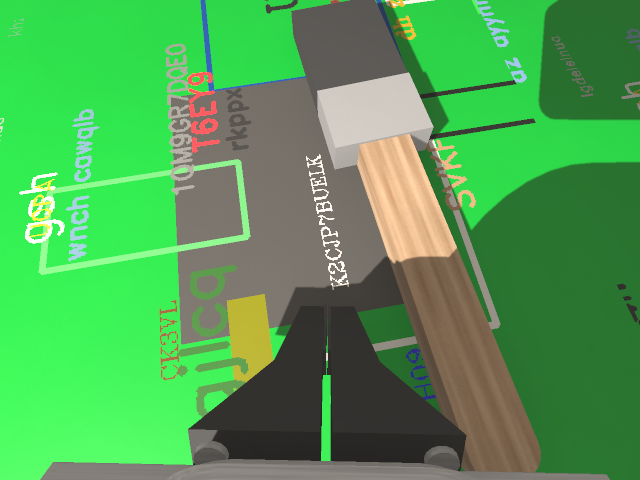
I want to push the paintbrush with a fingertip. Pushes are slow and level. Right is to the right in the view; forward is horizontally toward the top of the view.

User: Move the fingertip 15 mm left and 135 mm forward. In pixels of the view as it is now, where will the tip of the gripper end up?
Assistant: [289, 7]

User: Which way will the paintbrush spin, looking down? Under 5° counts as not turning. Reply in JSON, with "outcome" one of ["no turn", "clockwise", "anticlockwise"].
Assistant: {"outcome": "no turn"}

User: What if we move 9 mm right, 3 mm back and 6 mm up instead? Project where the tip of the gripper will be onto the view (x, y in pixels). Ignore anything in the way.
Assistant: [358, 322]
